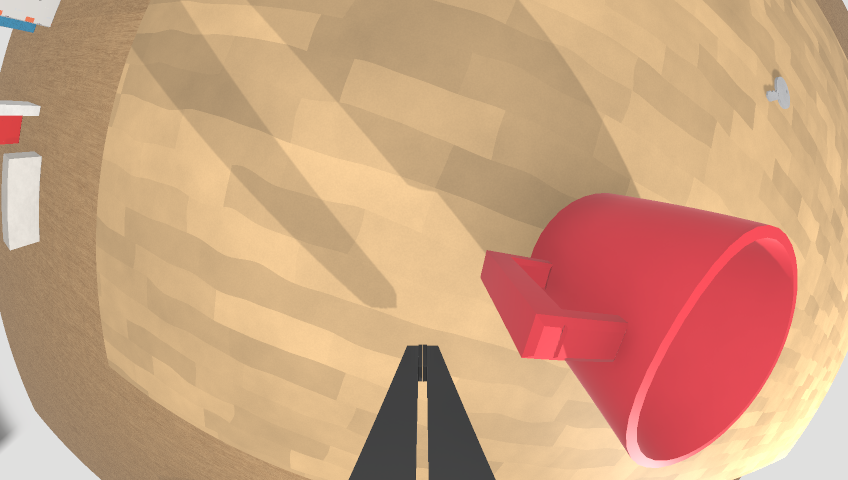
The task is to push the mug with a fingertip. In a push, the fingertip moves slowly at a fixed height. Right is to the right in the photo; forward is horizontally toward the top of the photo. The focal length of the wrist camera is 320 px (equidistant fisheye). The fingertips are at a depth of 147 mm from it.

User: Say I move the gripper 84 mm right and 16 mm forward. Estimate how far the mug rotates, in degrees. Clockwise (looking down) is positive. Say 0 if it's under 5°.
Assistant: -34

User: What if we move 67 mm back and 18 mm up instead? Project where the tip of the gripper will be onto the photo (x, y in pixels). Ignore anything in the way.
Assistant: (422, 467)

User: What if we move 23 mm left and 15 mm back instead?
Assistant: (376, 374)

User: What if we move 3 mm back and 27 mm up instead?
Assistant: (422, 391)
